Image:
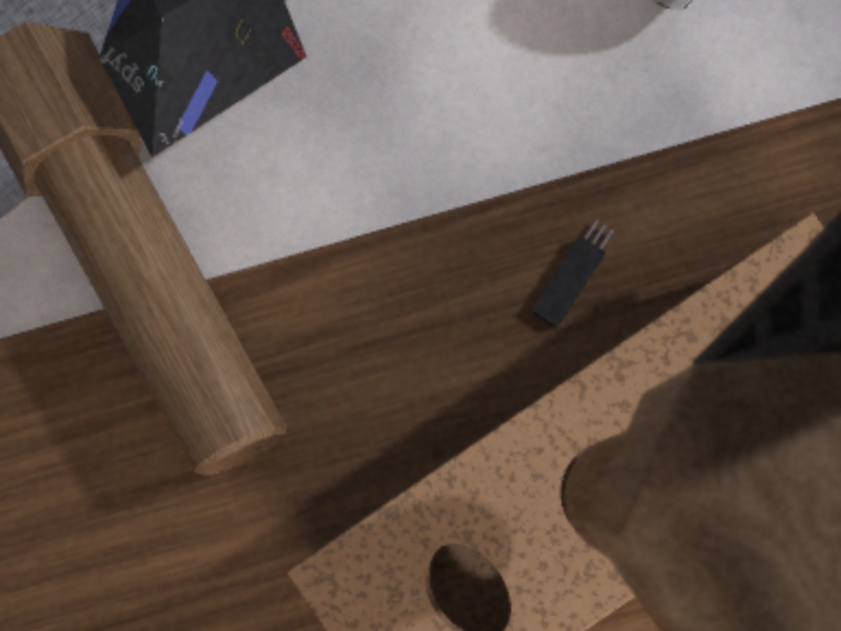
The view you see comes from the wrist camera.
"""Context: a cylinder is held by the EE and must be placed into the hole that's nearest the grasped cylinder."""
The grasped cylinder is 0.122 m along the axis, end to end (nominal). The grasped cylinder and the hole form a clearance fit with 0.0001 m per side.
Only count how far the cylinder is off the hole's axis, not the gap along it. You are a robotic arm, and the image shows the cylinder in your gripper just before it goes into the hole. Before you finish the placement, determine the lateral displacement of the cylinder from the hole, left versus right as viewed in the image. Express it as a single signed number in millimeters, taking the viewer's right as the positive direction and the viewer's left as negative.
+1 mm
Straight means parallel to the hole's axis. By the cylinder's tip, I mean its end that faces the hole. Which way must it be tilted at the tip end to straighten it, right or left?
right
